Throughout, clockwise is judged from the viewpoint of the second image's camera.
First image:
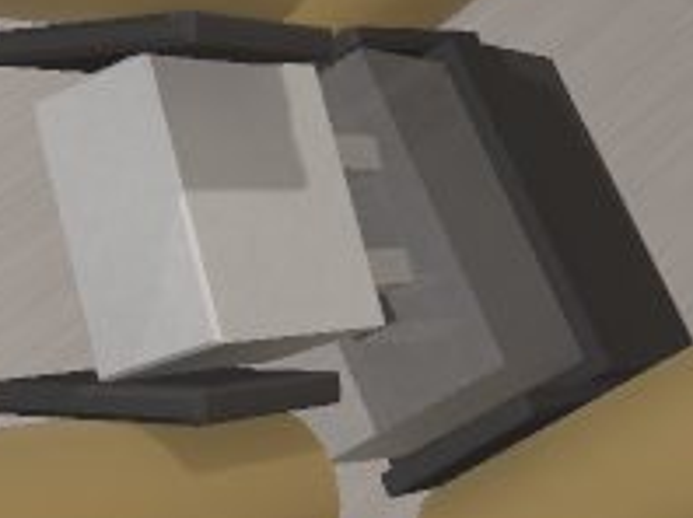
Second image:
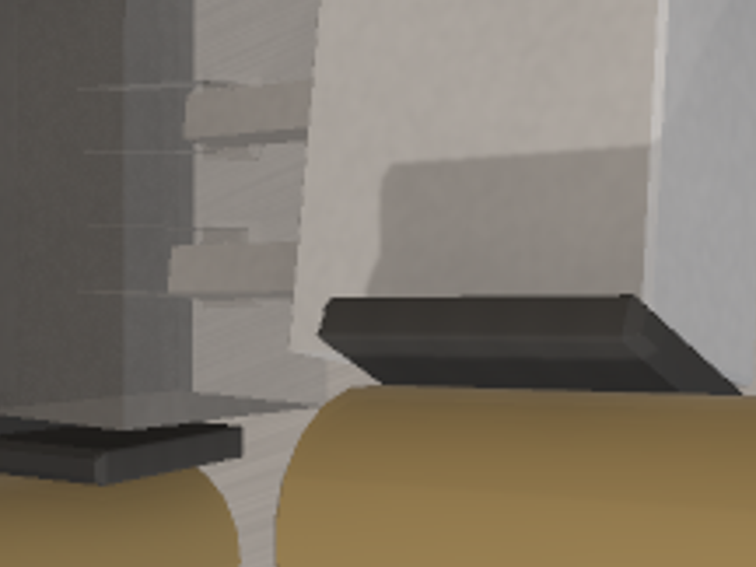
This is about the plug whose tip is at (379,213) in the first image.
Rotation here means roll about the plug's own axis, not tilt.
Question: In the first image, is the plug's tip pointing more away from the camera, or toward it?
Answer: away

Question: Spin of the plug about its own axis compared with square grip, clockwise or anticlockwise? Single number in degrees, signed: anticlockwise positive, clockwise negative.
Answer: +16

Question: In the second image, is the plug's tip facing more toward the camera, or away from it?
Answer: away

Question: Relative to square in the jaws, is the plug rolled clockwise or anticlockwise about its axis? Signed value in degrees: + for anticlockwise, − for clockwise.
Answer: +16
